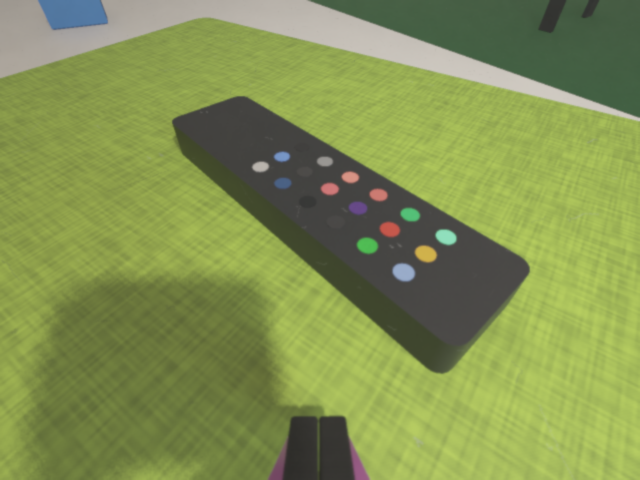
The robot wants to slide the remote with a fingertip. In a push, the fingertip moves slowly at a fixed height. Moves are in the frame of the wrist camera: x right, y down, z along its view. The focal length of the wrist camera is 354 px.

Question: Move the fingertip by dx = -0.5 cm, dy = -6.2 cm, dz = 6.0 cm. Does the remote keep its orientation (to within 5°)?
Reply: No
